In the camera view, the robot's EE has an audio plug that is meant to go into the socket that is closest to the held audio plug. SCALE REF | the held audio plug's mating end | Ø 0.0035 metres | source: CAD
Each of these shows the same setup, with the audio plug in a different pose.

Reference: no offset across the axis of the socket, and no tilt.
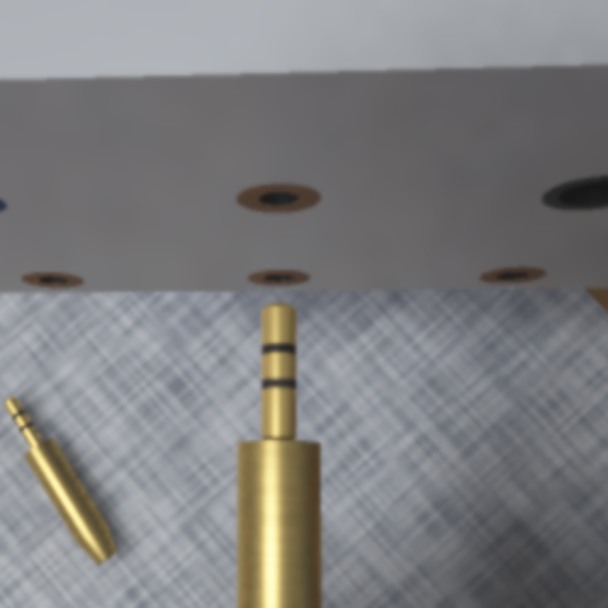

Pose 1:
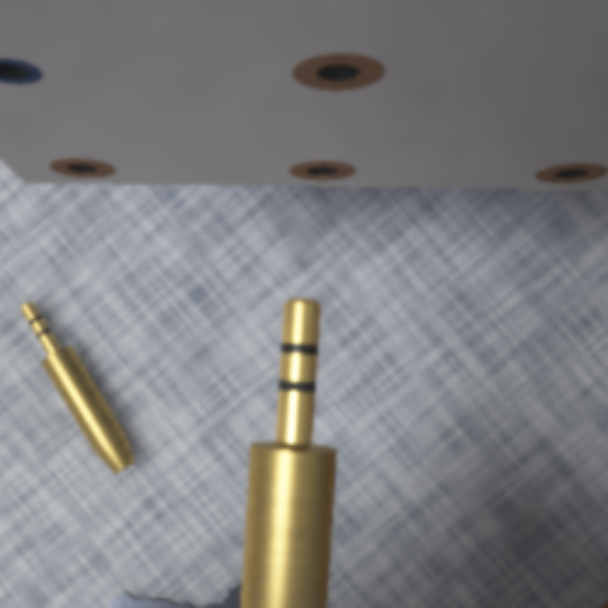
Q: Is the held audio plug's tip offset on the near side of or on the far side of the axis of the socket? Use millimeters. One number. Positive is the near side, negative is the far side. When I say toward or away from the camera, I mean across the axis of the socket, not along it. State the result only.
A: 0.3

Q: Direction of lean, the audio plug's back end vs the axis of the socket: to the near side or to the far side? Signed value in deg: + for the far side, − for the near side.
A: 5.5
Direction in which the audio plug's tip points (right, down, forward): [0.06, -1.00, -0.06]

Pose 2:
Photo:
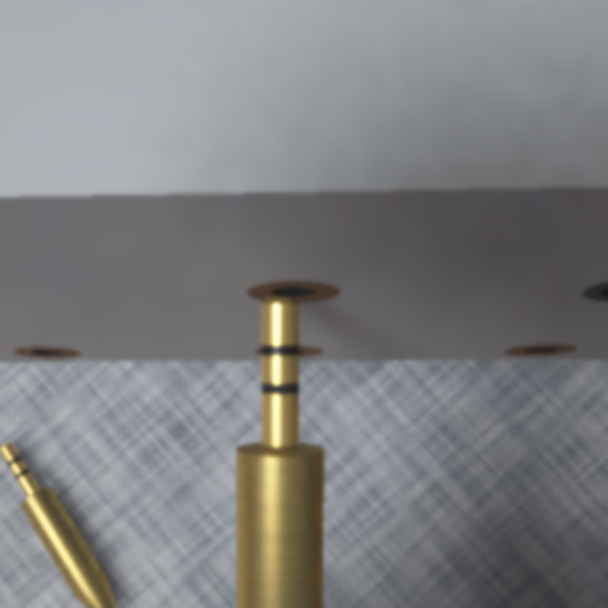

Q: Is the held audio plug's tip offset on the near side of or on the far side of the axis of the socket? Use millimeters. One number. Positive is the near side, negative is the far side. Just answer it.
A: 1.8

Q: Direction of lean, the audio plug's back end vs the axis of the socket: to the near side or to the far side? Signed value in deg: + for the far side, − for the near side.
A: 13.7
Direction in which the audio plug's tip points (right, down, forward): [-0.01, -0.99, -0.11]

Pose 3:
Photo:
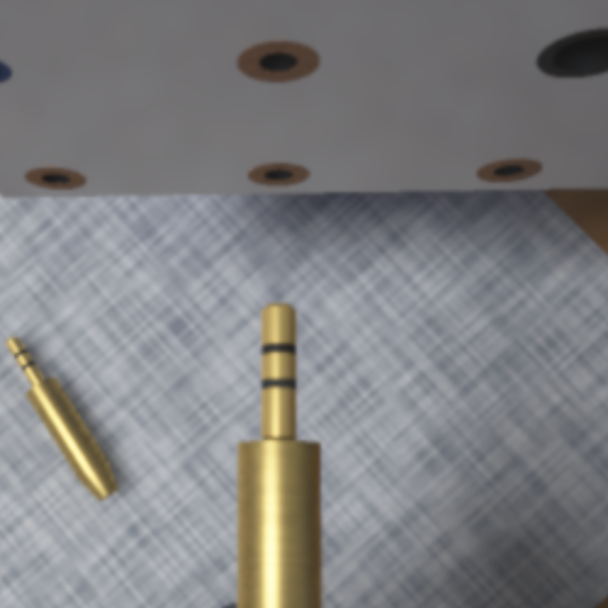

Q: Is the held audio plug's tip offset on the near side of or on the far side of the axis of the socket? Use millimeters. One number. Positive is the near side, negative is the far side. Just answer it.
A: -0.2

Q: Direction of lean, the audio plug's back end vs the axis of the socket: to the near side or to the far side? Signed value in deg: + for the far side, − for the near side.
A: 0.0
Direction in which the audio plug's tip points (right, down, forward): [0.01, -0.99, 0.13]

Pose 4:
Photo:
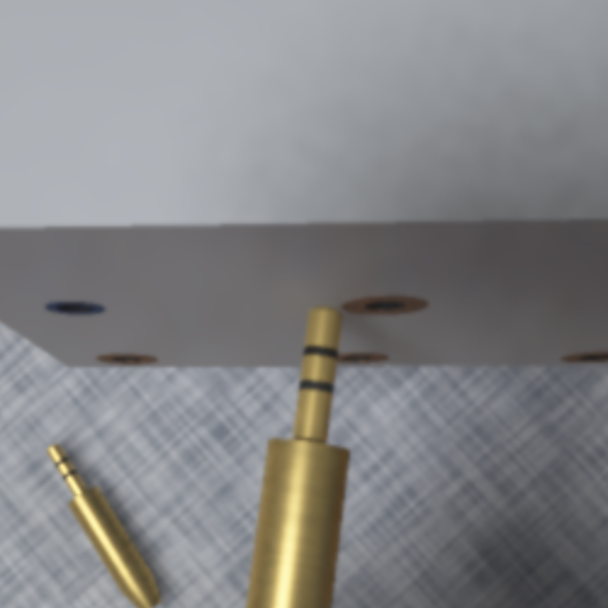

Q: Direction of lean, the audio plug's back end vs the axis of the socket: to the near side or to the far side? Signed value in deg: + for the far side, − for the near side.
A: -2.0
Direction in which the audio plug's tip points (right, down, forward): [0.14, -0.98, 0.14]

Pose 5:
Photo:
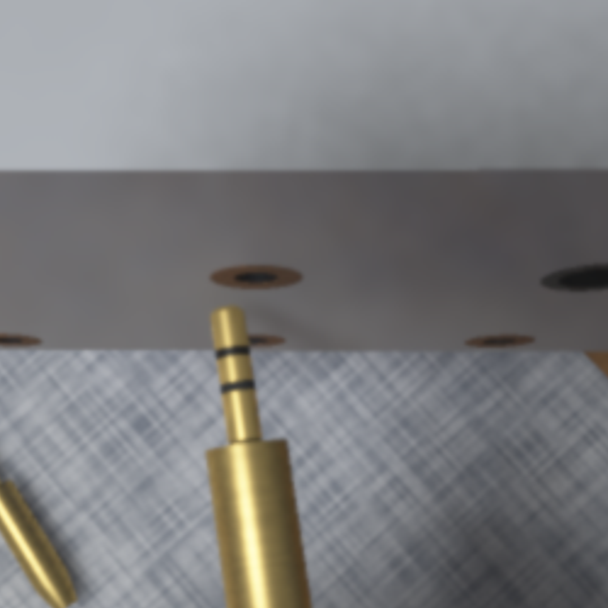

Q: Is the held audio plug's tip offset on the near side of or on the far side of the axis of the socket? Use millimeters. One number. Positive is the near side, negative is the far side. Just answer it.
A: -6.8

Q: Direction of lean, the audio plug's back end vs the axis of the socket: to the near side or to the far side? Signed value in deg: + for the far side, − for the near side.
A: 0.3
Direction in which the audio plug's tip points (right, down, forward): [-0.14, -0.98, 0.13]

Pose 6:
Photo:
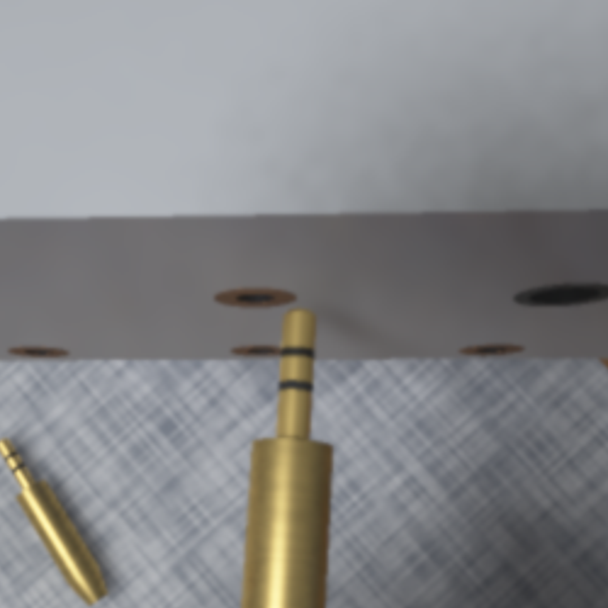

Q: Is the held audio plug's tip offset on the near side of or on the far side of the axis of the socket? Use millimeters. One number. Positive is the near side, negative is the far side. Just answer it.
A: 0.2

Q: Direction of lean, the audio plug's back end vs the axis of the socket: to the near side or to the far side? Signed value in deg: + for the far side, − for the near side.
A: -4.4
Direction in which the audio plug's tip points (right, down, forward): [0.07, -0.98, 0.20]

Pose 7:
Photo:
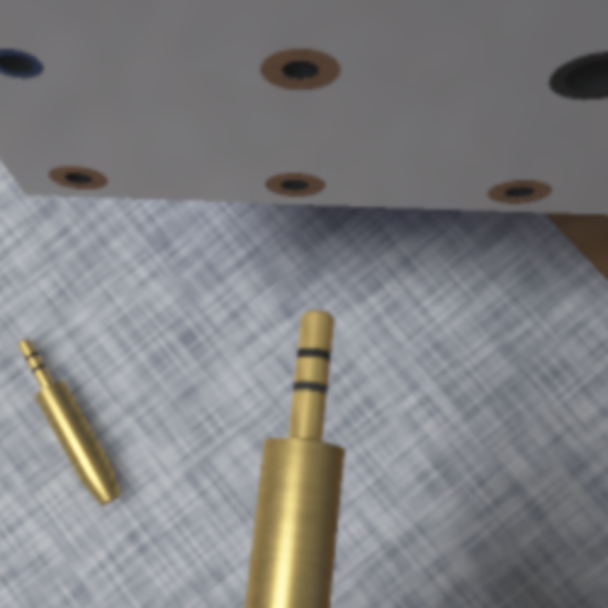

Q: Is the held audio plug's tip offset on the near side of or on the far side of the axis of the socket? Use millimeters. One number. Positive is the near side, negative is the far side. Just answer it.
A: -0.3

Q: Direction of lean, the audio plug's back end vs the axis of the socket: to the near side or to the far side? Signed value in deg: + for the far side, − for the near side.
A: -2.5
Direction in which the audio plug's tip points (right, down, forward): [0.12, -0.97, 0.20]
